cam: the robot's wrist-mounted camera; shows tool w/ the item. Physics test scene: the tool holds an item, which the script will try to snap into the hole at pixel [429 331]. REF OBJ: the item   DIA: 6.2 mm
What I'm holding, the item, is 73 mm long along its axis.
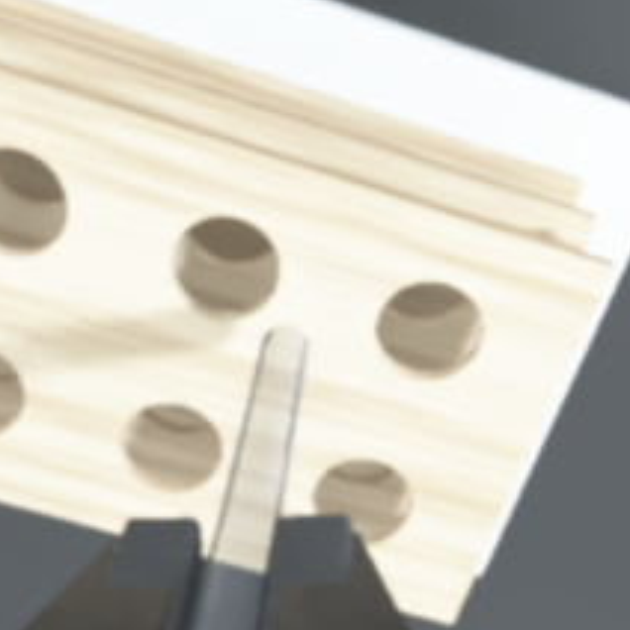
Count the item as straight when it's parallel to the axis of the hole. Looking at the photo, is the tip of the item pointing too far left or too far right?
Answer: It's pointing too far right.
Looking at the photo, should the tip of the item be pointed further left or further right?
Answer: It should be pointed further left.
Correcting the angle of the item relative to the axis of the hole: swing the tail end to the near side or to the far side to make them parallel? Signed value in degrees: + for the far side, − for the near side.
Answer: 3
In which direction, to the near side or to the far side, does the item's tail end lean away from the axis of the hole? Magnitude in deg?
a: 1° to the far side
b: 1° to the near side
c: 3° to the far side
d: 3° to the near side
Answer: d
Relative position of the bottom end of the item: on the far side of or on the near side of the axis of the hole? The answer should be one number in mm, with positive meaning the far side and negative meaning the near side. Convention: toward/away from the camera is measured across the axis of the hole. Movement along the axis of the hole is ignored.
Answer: -3.3
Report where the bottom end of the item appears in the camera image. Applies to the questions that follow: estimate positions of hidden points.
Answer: (285, 347)
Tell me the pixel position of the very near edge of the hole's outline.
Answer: (430, 280)
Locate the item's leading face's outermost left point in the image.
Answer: (260, 347)
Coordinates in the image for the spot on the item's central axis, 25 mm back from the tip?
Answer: (266, 439)
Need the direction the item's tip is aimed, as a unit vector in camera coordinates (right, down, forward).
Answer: [0.05, -0.51, 0.86]
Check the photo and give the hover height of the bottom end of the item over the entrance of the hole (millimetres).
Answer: 11.3 mm
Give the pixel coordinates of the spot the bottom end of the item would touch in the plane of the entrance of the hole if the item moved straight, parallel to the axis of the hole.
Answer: (289, 308)
